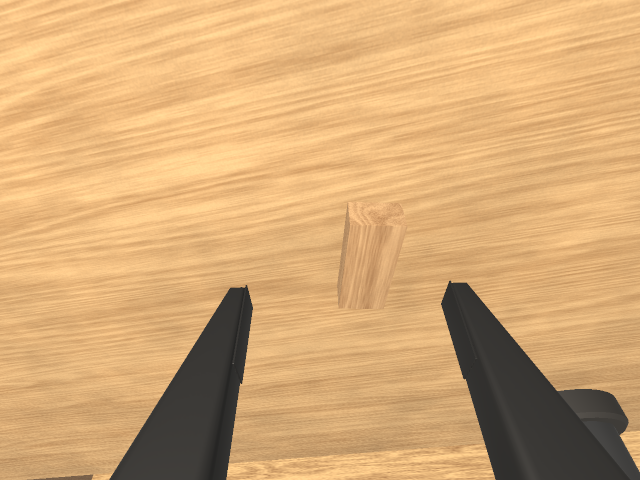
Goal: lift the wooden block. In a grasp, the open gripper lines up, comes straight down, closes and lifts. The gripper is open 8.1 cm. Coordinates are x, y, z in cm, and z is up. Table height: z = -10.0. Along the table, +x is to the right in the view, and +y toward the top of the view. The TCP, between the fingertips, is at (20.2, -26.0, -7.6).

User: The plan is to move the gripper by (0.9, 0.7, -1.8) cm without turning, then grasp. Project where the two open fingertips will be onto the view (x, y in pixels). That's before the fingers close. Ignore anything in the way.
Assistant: (274, 253) and (458, 249)

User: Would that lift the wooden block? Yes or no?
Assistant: Yes
